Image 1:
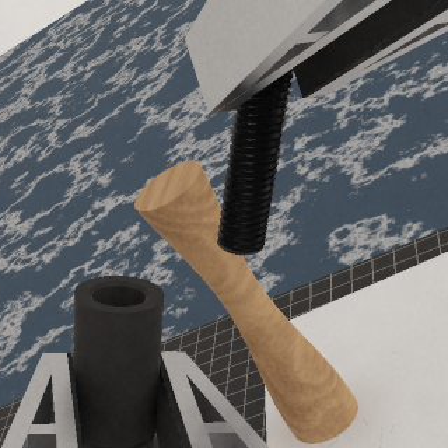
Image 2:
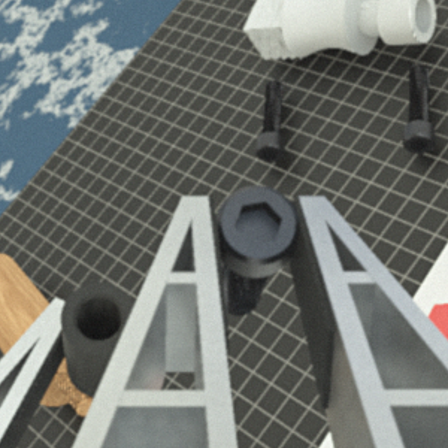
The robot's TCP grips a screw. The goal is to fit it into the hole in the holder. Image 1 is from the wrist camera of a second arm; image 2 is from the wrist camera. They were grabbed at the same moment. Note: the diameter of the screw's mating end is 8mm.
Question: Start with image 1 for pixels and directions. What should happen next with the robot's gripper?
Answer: Swing the screw's rear end 2° left and 6° farther from the camera, pivoting on its tip. Shift the screw 18.5 mm left and 17.3 mm closer to the camera. Then guide it straight in.
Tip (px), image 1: (240, 244)
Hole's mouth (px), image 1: (119, 293)
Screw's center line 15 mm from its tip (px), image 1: (253, 160)
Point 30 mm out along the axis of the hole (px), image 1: (127, 99)
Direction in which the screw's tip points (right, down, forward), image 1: [-0.02, 0.83, 0.55]
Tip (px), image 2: (238, 295)
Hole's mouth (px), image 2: (99, 317)
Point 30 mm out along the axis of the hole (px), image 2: (96, 249)
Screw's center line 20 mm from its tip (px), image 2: (247, 262)
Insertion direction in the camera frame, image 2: [-0.04, 0.47, 0.88]
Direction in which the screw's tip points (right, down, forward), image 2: [-0.02, 0.37, 0.93]
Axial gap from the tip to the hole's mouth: 2.4 mm
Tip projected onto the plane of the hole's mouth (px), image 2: (236, 300)
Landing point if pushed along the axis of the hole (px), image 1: (238, 258)
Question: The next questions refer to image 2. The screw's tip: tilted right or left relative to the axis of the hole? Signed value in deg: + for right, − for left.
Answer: +1
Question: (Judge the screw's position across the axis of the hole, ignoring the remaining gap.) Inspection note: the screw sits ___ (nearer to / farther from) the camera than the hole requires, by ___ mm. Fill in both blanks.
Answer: Farther from, 6.5 mm
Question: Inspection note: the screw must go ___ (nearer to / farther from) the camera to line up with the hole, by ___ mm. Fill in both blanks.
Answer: Nearer to, 6.5 mm
